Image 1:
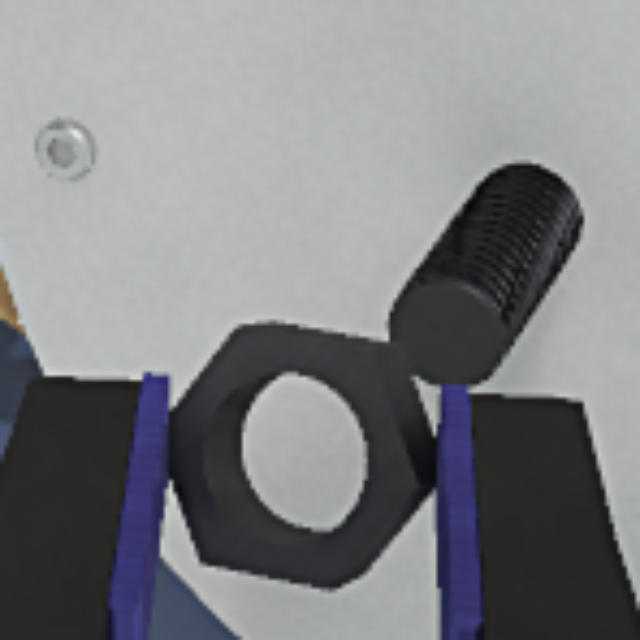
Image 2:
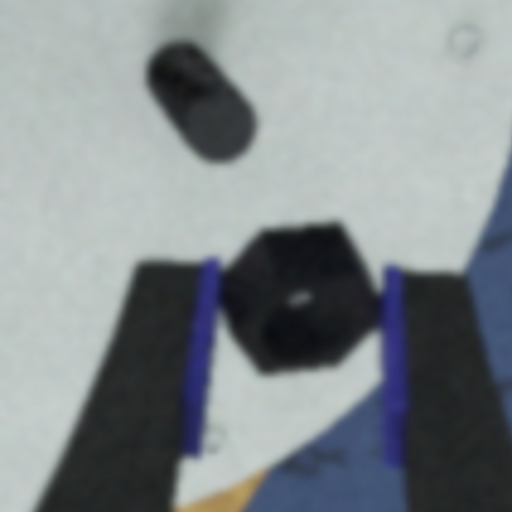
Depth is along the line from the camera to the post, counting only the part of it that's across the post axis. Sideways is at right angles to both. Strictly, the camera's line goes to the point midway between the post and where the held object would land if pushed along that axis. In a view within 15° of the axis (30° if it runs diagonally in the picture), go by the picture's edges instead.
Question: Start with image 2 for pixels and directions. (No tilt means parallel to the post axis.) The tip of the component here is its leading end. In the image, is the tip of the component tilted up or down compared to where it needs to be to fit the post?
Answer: up
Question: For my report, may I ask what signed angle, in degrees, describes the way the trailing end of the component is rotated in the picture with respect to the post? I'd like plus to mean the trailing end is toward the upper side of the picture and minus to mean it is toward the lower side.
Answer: -24°
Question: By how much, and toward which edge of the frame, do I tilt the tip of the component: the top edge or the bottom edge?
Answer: 24° toward the bottom edge
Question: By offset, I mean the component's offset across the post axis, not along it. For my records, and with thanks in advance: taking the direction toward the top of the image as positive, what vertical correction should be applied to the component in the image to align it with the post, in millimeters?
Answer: +5 mm
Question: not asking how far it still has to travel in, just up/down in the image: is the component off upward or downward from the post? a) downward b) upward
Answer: a
